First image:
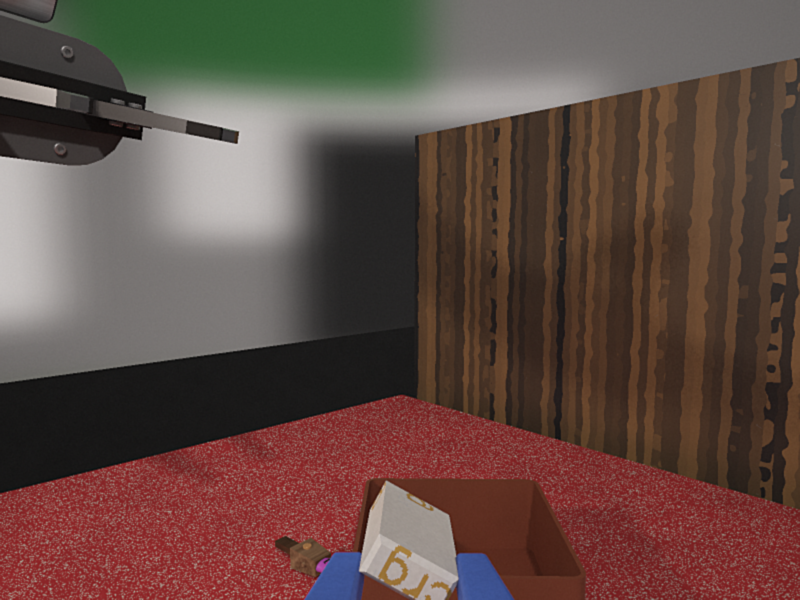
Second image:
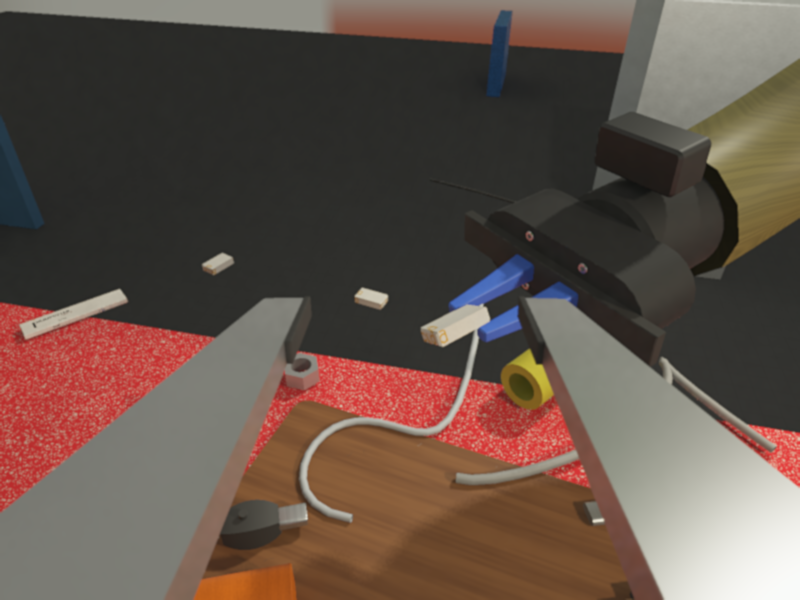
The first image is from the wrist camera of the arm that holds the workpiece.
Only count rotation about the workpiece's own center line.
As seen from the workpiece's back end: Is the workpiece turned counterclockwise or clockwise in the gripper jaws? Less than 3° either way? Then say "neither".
clockwise
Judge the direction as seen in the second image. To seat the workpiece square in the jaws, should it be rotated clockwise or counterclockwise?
clockwise
